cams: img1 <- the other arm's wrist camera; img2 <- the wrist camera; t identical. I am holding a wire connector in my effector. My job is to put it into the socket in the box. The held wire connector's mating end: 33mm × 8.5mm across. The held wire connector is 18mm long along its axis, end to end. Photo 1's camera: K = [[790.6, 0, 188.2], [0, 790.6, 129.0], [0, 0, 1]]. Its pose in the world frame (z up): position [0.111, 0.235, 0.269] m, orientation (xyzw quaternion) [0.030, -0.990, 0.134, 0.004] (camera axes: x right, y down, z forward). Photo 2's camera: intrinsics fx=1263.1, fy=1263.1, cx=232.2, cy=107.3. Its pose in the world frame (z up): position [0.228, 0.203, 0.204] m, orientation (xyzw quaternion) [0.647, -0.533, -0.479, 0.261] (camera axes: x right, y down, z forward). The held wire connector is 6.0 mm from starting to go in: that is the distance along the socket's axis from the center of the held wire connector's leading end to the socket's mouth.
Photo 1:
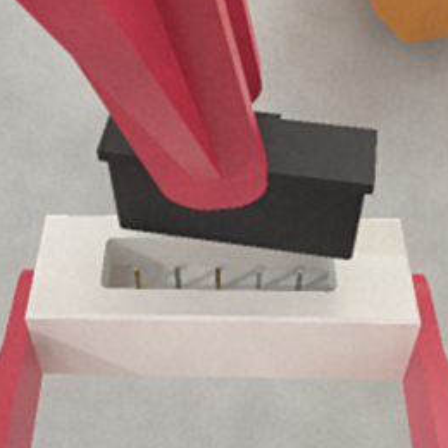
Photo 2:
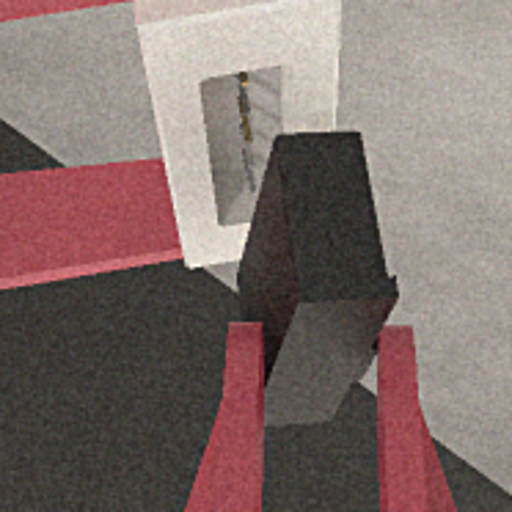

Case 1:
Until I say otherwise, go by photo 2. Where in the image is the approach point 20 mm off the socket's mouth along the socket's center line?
(289, 331)

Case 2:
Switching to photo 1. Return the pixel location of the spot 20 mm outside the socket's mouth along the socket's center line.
(218, 170)

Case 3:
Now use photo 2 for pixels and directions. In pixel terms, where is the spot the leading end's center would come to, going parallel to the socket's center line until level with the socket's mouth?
(281, 160)

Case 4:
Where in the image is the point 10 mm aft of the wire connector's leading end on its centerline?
(305, 298)

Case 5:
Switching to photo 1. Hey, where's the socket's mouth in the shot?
(218, 263)

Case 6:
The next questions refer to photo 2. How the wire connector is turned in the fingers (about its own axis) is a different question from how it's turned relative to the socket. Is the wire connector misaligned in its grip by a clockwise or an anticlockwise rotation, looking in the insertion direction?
Clockwise

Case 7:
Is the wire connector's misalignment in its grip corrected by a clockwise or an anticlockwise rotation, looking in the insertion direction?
Anticlockwise

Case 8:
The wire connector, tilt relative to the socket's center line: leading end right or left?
Right

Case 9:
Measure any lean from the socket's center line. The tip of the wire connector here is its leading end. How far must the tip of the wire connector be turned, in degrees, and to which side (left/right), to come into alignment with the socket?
4 degrees, left

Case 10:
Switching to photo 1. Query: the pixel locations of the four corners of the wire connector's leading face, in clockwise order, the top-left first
(132, 183), (355, 212), (352, 262), (117, 229)

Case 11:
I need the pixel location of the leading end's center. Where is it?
(237, 220)

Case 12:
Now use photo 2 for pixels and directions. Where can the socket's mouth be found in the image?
(252, 154)

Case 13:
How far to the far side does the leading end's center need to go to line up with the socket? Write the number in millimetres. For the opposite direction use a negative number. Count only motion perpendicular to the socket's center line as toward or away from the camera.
-2.9

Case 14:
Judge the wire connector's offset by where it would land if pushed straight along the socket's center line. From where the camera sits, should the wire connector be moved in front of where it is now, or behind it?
in front

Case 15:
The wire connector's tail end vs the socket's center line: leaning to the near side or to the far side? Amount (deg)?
1° to the near side

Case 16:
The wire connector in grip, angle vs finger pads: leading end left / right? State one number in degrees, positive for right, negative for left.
-8

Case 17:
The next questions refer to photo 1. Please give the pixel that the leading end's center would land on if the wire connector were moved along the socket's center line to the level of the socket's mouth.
(236, 246)

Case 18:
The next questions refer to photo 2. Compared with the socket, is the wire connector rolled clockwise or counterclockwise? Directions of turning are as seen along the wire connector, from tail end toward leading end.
Clockwise

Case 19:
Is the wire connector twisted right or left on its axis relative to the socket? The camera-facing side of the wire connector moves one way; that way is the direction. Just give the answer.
Right

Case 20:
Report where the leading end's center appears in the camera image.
(292, 210)

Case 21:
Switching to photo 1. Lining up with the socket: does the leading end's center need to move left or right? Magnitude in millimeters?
2.6 mm left

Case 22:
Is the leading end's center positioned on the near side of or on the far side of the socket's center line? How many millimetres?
3.2 mm to the far side

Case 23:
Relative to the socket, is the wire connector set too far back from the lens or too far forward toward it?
Too far back from the lens, 3.2 mm.
